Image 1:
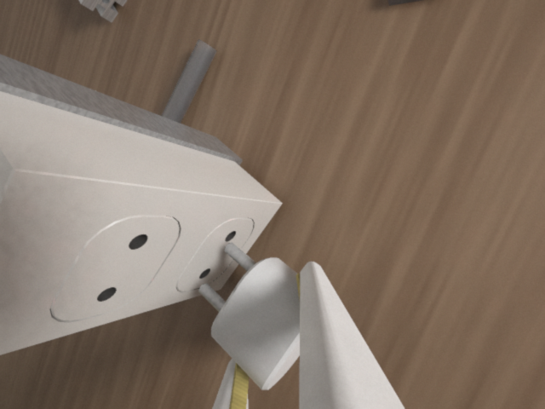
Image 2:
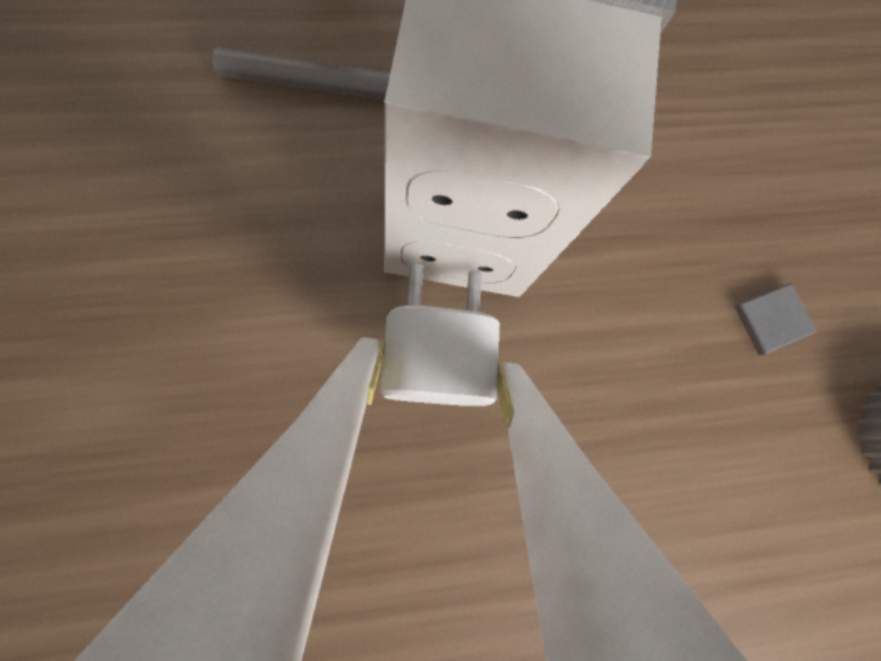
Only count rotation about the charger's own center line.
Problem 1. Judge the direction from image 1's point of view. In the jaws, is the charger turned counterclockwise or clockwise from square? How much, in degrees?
clockwise, 4.9 deg
